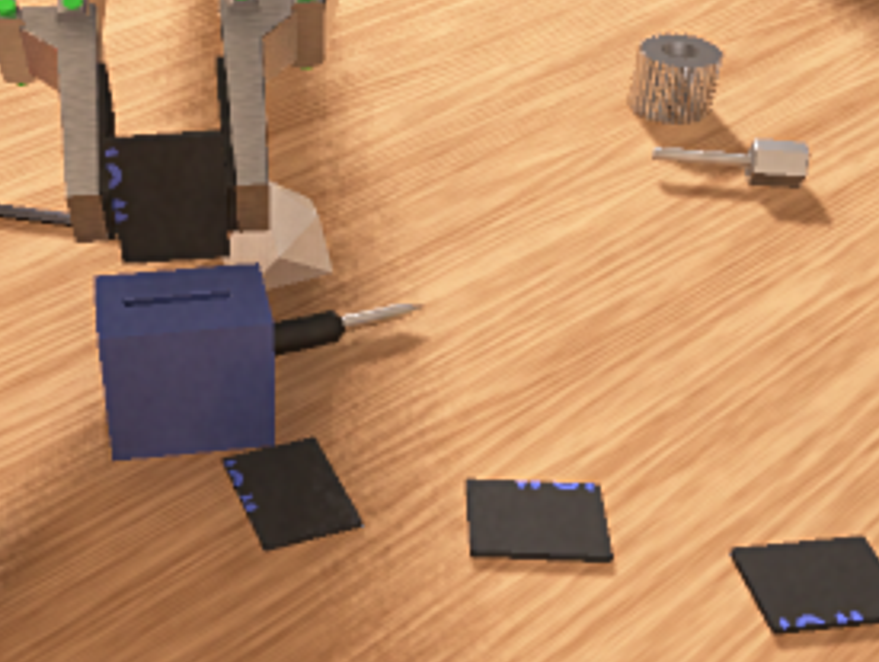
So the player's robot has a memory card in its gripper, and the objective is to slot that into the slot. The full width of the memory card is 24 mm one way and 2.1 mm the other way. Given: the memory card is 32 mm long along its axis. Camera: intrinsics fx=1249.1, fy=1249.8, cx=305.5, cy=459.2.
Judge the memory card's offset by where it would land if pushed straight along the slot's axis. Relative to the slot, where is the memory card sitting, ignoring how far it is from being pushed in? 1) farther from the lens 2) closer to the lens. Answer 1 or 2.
2

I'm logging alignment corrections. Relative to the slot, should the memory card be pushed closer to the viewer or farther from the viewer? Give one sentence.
It should be pushed farther from the viewer.

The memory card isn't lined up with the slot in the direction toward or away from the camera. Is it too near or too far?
Too near

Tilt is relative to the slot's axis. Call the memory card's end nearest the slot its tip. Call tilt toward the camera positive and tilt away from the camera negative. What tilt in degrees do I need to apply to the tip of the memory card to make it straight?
+6°
